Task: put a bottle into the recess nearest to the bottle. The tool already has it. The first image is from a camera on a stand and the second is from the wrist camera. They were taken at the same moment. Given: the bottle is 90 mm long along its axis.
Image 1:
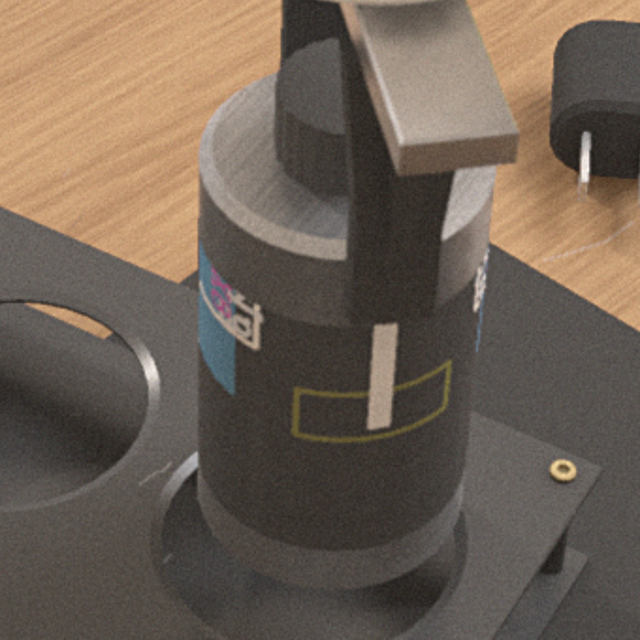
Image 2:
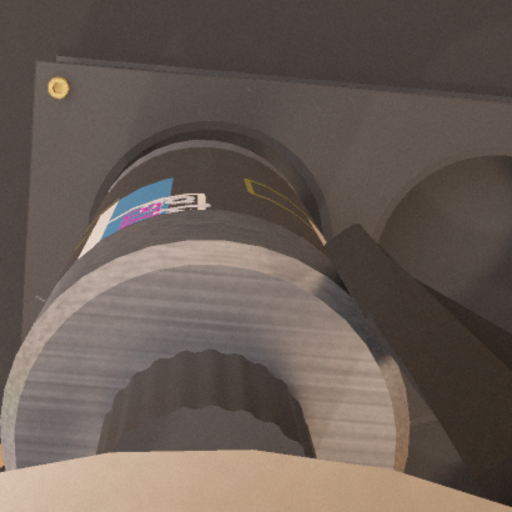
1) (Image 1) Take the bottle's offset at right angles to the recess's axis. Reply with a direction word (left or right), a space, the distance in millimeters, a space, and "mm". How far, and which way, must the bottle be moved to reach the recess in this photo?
left 3.1 mm
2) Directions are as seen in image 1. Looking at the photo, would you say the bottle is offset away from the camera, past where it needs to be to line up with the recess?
Yes
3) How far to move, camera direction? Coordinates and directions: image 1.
0.7 mm toward the camera.
